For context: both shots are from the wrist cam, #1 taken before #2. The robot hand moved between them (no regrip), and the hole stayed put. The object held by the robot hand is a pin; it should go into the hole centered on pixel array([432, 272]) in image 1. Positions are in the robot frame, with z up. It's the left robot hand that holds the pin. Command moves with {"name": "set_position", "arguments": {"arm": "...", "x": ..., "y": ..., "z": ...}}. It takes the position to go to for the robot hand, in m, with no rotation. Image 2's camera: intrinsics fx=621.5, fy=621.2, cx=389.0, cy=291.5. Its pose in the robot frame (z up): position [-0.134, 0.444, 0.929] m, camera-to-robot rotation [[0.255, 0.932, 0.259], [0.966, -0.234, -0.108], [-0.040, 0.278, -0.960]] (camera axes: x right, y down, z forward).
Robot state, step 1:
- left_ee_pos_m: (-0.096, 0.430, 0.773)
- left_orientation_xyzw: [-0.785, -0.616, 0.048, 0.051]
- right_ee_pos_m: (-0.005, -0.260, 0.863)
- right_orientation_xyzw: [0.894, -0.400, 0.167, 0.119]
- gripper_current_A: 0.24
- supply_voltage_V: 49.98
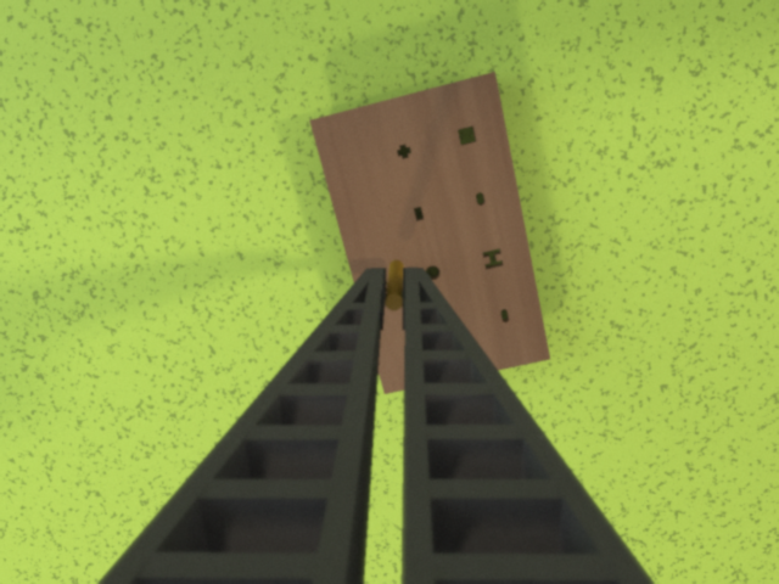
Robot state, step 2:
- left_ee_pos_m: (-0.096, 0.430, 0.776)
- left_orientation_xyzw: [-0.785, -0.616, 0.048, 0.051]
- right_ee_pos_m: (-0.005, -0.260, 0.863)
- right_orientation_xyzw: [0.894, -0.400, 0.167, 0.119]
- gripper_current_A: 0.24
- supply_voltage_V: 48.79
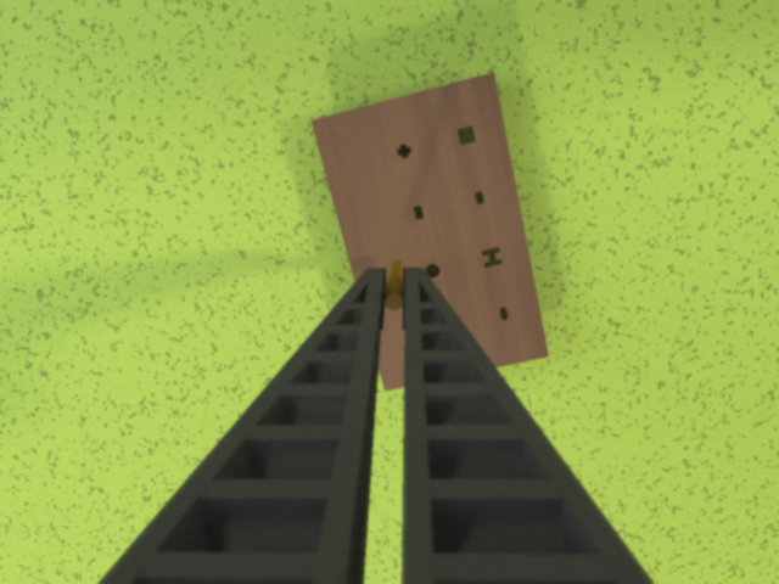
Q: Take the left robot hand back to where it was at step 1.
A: {"name": "set_position", "arguments": {"arm": "left", "x": -0.096, "y": 0.430, "z": 0.773}}

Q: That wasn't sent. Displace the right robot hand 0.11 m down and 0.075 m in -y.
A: {"name": "set_position", "arguments": {"arm": "right", "x": -0.005, "y": -0.335, "z": 0.753}}
